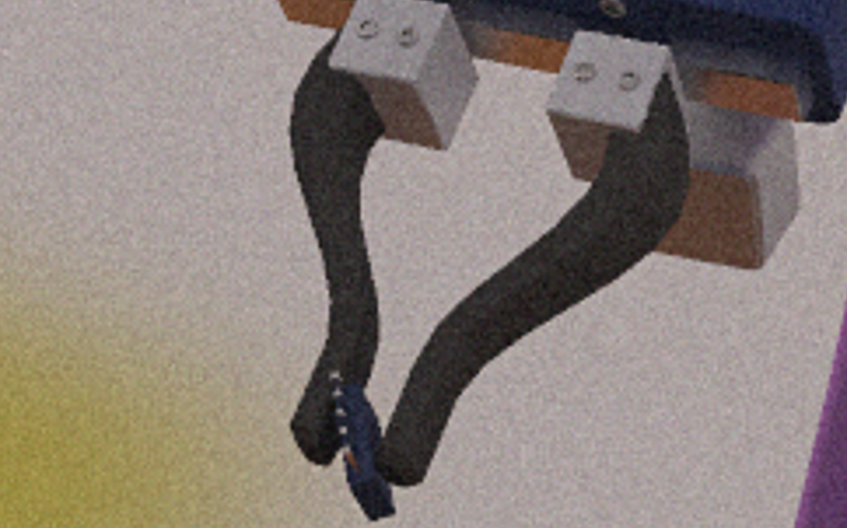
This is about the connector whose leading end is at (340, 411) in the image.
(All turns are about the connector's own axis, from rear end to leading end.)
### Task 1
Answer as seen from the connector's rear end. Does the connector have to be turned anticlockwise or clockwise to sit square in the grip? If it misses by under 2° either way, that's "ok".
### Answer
anticlockwise
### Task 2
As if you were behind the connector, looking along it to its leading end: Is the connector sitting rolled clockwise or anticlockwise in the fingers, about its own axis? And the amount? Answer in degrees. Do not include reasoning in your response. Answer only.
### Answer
32° clockwise
